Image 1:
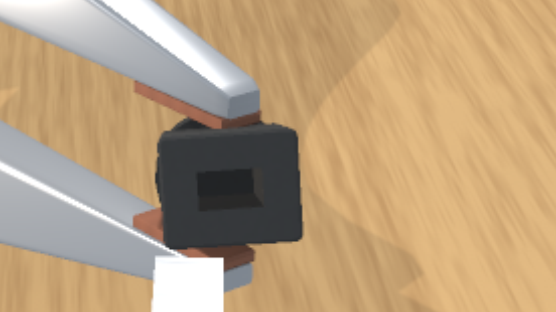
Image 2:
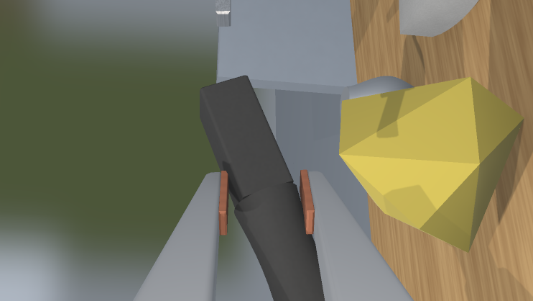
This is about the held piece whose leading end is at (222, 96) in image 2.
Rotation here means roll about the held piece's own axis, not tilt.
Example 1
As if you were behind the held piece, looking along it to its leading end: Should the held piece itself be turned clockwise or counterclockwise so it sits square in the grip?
counterclockwise
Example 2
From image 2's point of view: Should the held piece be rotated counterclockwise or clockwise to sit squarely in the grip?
counterclockwise
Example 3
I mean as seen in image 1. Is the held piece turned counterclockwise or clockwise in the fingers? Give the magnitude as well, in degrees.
5 deg counterclockwise
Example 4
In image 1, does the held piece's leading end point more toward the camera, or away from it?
toward
